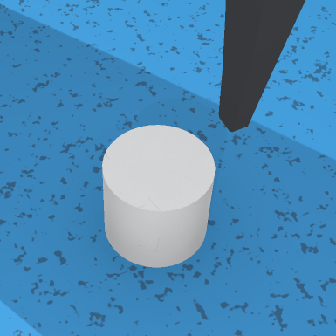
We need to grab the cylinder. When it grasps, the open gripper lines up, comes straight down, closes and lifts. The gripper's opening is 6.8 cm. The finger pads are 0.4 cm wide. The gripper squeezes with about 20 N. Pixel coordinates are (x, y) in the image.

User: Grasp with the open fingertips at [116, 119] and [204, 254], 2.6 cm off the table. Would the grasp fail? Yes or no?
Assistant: No
